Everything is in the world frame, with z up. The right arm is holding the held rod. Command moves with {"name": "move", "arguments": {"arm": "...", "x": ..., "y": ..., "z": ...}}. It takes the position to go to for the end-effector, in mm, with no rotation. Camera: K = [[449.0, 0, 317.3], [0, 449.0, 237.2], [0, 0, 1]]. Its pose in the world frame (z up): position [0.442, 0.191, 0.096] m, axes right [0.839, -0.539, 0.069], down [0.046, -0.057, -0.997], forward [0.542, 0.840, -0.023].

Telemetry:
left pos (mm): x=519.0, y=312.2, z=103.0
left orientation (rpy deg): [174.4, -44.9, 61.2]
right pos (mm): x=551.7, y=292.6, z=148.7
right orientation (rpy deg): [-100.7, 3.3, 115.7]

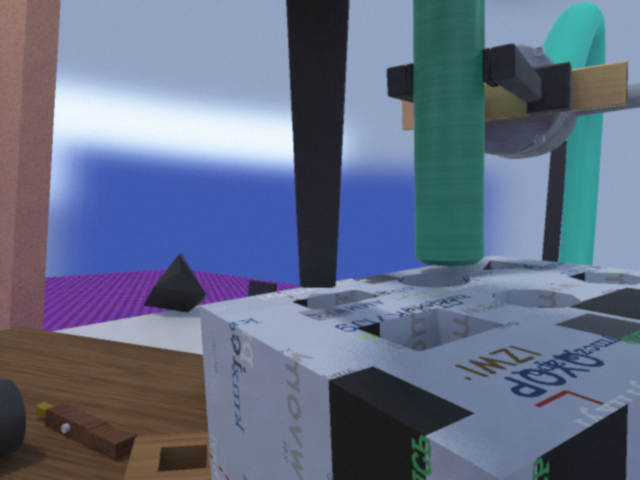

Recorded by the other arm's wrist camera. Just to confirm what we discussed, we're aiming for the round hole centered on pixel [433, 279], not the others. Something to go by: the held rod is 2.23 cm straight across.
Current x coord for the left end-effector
519.0
